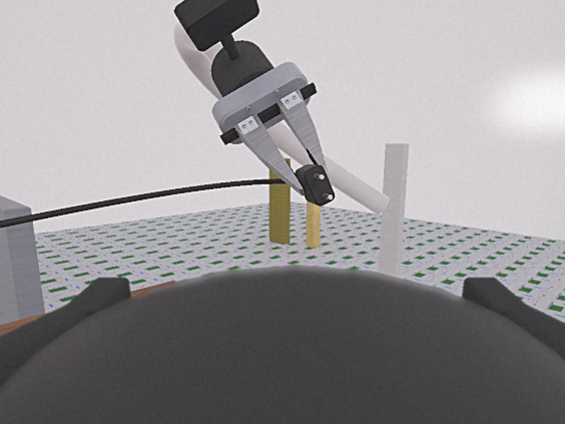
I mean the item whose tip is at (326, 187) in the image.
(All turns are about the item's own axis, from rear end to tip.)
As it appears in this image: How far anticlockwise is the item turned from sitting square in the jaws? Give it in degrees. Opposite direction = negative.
-5

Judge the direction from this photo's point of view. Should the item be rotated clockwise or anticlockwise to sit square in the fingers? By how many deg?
Anticlockwise, 5°
